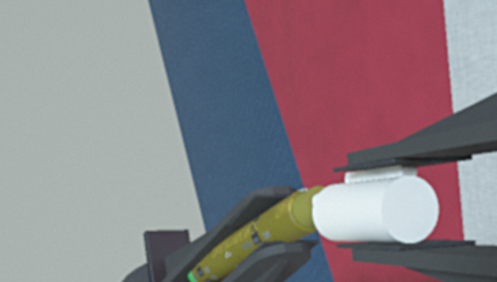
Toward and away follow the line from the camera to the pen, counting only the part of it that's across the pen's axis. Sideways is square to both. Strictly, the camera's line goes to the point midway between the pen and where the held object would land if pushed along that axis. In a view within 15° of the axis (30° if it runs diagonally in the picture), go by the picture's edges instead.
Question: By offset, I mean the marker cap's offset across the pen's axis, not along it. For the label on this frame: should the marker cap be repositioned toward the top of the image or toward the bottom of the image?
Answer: Top
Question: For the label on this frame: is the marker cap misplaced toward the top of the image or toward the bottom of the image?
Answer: Bottom
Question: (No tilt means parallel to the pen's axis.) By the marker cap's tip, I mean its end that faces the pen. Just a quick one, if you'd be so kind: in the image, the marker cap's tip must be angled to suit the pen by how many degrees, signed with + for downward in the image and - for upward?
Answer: +13°
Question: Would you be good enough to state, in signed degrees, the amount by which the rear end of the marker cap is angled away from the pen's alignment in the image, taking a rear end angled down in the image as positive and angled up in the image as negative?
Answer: +13°
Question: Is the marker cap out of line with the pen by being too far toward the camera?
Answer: Yes
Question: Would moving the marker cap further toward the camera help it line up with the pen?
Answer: No
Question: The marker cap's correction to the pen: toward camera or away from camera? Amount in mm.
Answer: Away from camera, 8.2 mm.
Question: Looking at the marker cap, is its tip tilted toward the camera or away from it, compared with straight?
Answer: away
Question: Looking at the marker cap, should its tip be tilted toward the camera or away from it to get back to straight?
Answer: toward
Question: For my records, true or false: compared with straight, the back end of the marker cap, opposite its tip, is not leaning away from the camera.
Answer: True
